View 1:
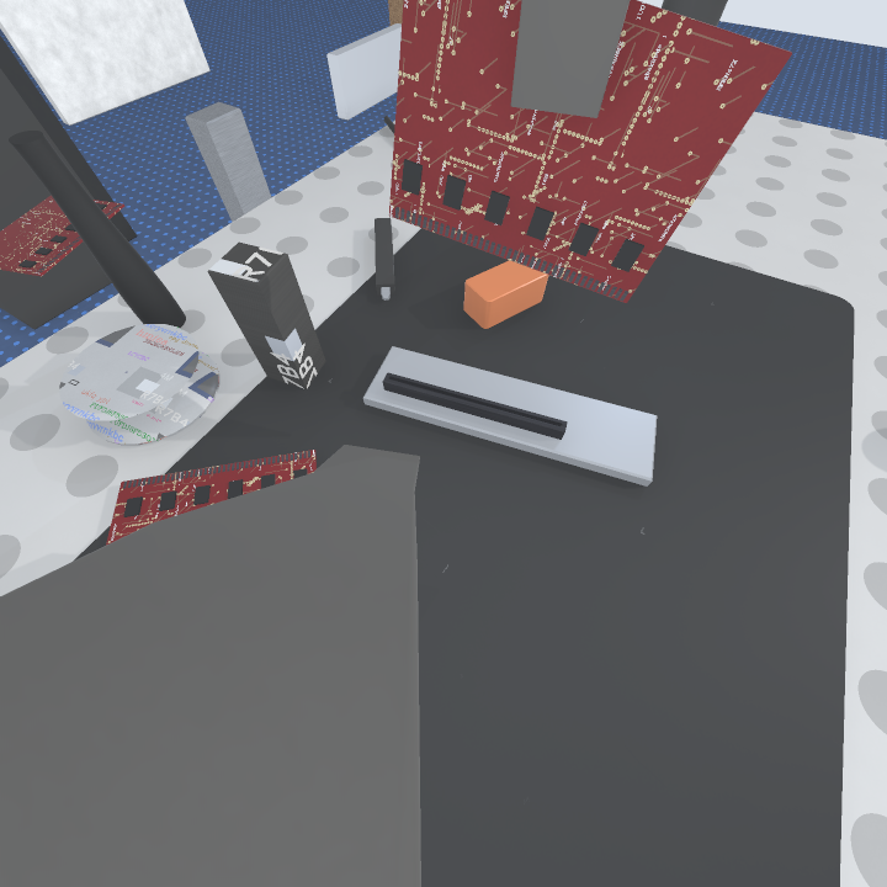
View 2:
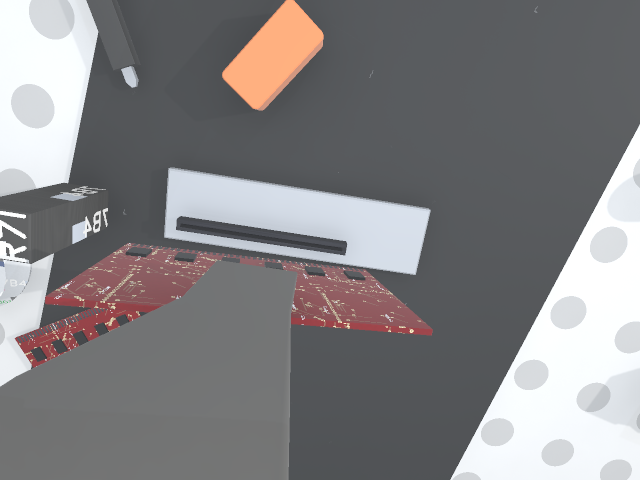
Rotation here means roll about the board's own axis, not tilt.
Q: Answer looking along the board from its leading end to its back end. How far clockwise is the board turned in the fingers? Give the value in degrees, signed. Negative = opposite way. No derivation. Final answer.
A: -1

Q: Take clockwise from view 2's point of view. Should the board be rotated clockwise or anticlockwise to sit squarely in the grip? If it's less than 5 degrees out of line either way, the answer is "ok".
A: ok

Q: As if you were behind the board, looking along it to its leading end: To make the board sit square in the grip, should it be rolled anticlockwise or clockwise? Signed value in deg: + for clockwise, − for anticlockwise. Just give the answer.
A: -1
